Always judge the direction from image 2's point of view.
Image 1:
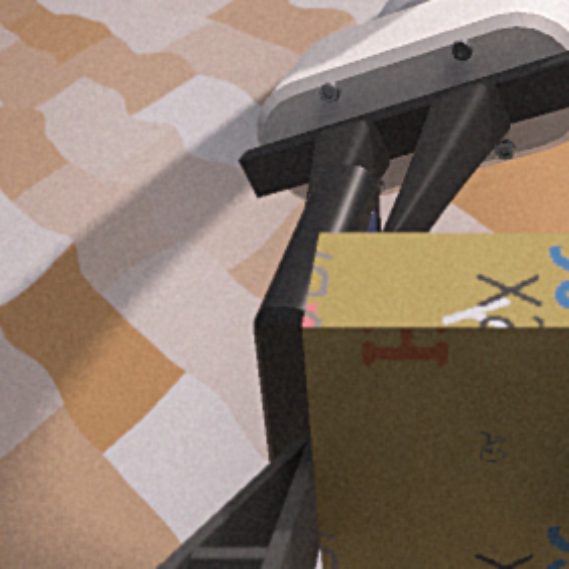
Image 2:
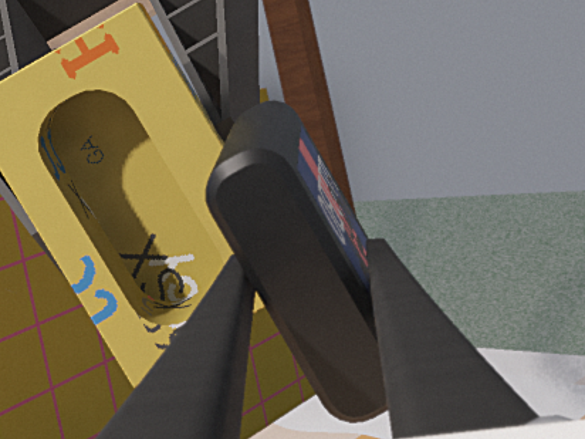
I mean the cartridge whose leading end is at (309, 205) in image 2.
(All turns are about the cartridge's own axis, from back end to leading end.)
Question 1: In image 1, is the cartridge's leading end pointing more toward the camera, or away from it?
toward
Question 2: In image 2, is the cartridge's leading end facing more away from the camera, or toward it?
away
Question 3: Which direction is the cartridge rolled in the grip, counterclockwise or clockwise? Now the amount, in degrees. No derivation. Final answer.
counterclockwise, 23°
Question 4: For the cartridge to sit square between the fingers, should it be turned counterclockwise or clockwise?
clockwise
